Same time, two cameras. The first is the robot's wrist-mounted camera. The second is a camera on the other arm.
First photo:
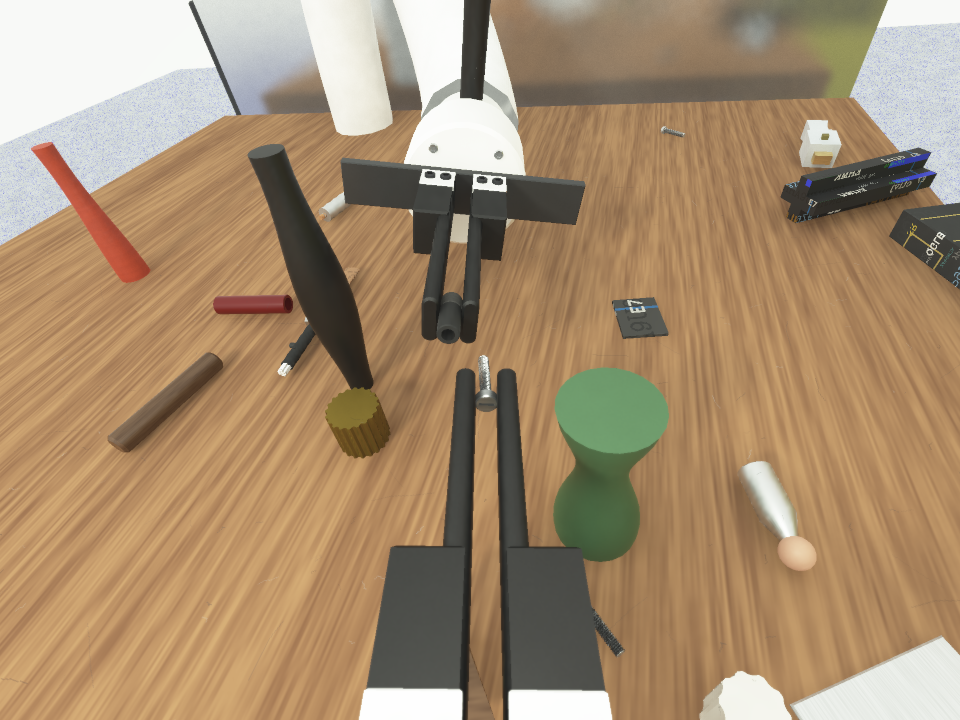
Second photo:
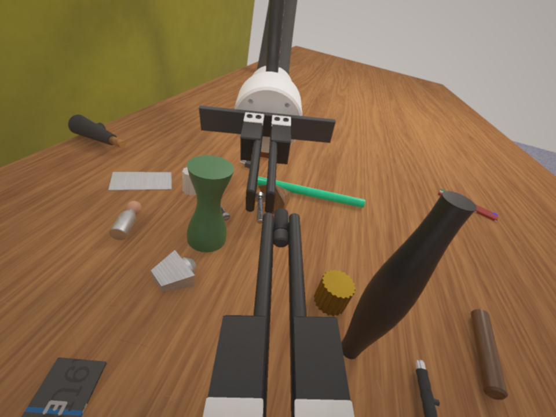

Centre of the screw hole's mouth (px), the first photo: (448, 334)
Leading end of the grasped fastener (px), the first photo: (483, 359)
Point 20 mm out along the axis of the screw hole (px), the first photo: (444, 370)
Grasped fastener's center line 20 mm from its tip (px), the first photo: (485, 395)
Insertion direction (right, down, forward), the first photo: [0.01, -0.62, 0.79]
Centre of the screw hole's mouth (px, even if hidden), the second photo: (281, 212)
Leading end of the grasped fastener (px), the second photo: (259, 221)
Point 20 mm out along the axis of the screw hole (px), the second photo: (281, 191)
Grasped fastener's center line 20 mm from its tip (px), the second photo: (260, 200)
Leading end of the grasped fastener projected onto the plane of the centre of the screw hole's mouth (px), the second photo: (259, 222)
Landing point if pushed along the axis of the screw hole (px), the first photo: (483, 357)
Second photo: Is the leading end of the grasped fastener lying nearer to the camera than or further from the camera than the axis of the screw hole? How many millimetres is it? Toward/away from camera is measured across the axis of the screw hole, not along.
Further, 9.9 mm
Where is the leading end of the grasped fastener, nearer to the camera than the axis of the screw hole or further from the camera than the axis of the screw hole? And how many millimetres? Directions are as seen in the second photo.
Further, 9.9 mm
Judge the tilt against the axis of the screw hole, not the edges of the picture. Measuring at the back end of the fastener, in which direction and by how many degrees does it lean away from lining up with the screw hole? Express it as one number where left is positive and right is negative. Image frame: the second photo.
+3°
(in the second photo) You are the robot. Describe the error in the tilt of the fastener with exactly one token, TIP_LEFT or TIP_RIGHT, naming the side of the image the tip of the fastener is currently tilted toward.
TIP_RIGHT
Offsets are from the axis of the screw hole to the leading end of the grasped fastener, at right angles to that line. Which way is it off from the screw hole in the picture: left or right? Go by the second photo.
Left
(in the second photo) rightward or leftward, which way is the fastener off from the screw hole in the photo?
leftward
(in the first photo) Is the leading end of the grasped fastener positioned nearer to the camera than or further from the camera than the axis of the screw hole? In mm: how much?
Further, 9.5 mm
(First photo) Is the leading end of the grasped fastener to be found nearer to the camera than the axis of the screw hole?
No
